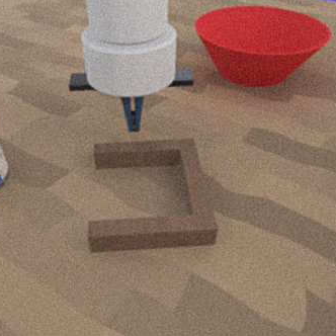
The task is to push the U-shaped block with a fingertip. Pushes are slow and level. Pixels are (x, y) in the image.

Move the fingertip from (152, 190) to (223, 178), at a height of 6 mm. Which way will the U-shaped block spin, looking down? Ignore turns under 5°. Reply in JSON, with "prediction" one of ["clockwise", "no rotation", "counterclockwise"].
{"prediction": "no rotation"}
